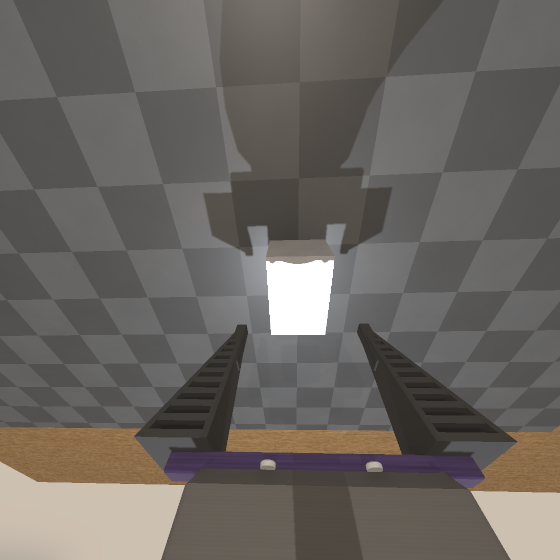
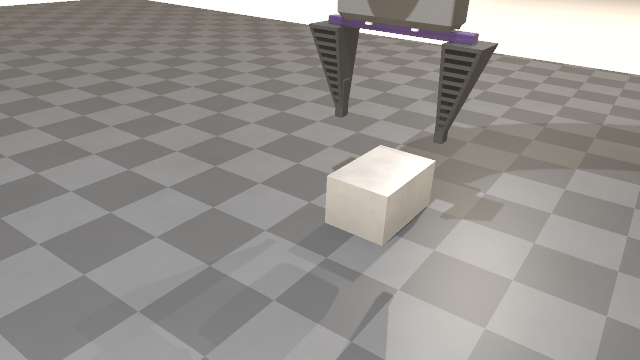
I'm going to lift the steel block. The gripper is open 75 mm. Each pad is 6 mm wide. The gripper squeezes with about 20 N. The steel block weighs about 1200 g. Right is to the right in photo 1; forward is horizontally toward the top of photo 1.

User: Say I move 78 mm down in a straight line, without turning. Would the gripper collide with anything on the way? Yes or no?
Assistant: Yes
